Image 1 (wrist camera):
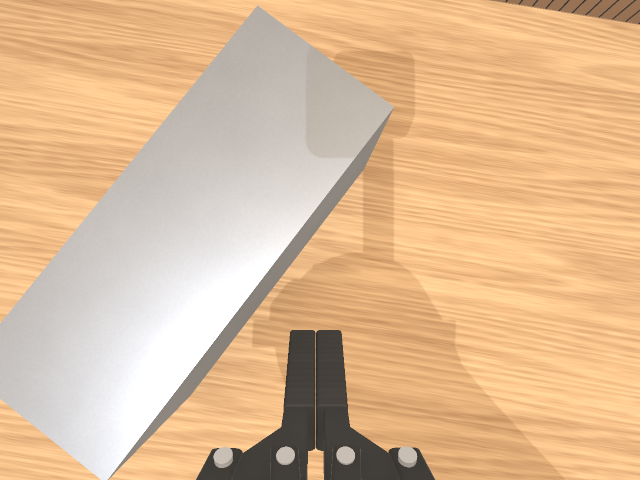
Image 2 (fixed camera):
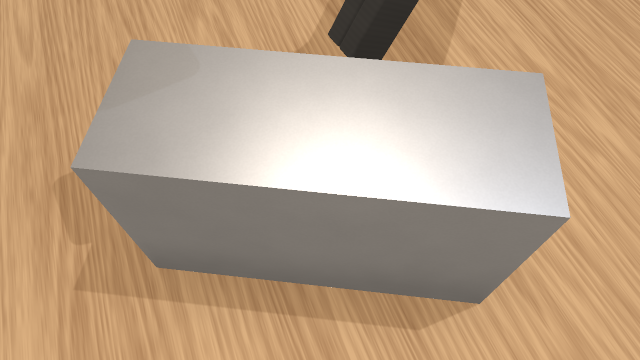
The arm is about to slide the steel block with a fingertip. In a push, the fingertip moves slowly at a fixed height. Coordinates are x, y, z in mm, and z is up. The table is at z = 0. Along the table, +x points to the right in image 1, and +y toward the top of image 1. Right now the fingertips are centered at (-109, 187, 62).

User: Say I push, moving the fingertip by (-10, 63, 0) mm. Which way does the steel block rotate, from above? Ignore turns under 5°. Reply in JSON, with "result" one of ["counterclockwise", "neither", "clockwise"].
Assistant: {"result": "counterclockwise"}

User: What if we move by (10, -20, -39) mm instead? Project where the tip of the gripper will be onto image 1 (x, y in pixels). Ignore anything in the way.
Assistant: (337, 378)
